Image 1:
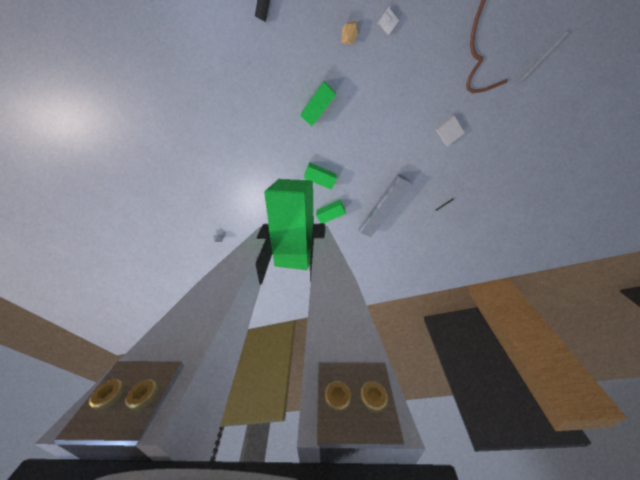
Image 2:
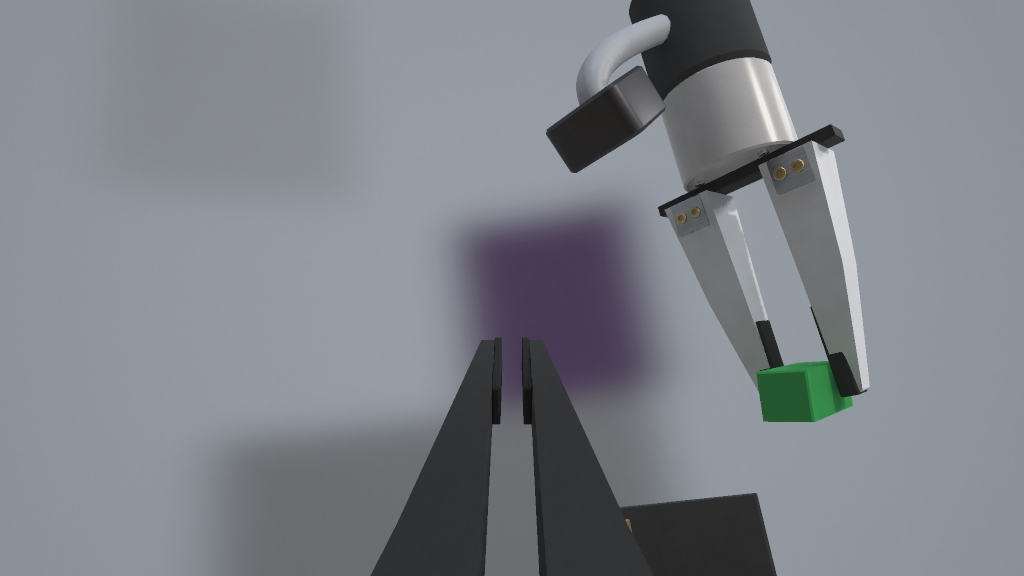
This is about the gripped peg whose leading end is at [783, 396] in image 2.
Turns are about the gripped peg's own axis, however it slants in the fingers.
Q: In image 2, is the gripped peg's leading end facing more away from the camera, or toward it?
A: toward
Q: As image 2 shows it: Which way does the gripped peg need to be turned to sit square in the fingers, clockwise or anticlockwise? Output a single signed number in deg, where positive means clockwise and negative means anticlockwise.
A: -9
